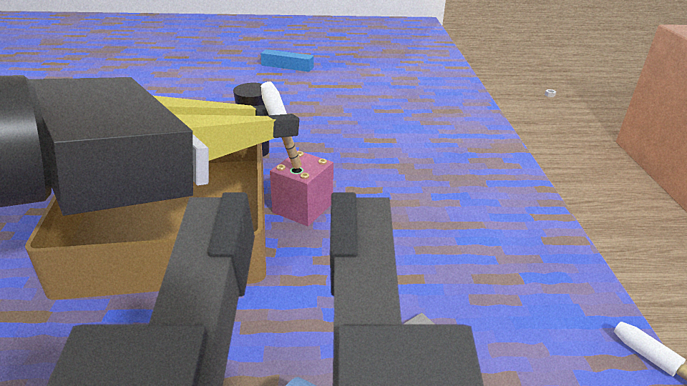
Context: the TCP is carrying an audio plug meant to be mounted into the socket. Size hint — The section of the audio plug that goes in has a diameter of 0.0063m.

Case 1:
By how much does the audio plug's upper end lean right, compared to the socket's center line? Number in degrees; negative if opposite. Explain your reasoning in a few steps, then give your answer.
Leading end at [297, 166]
50 mm back along its center line: [273, 102]
If it were straight, that would be at [295, 96]
The difference has a component of 22.5 px left
At about 1.65 px/mm, that's 22.5 / 1.65 = 13.6 mm
Its upper end leans asin(13.6 / 50) = 16° that way, so its leading end points right
So: -16

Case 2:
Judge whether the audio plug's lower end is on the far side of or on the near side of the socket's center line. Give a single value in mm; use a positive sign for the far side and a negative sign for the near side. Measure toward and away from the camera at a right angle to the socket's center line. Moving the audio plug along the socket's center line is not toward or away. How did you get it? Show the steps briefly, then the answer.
Leading end at [297, 166], socket at [296, 170]
Gap along the axis ≈ 3.1 mm
Pushed straight in, it lands at [297, 170]
Its miss has a component of 0.2 px to the near side
Scale that way ≈ 0.78 px/mm
Offset = 0.2 / 0.78 = 0.3 mm
So: -0.3

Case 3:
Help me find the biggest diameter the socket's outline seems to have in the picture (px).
10 px

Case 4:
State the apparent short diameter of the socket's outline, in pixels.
5 px

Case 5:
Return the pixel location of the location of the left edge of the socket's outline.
[291, 170]

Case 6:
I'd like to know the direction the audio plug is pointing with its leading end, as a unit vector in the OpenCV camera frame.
[0.24, 0.76, 0.61]
